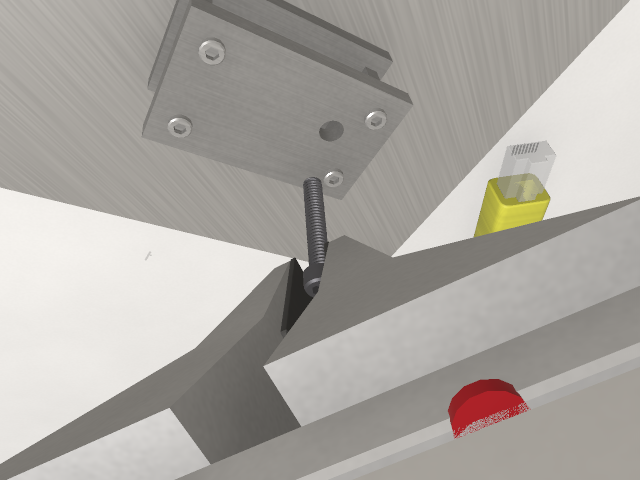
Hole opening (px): [331, 131]
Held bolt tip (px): [312, 183]
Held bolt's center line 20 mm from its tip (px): [318, 259]
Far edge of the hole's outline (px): [333, 140]
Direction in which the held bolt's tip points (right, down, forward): [-0.07, -0.77, 0.64]
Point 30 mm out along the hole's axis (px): [362, 244]
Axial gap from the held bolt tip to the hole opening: 3 mm
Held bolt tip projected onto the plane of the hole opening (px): [310, 174]
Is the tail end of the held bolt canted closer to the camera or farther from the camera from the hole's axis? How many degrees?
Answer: Farther, 1 degree
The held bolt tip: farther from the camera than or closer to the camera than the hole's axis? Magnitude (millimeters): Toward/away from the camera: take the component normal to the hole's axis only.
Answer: Farther, 10 mm
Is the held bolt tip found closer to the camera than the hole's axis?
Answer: No
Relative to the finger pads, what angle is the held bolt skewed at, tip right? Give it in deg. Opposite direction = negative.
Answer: 10
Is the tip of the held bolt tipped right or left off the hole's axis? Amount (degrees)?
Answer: Right, 5 degrees
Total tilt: 5 degrees
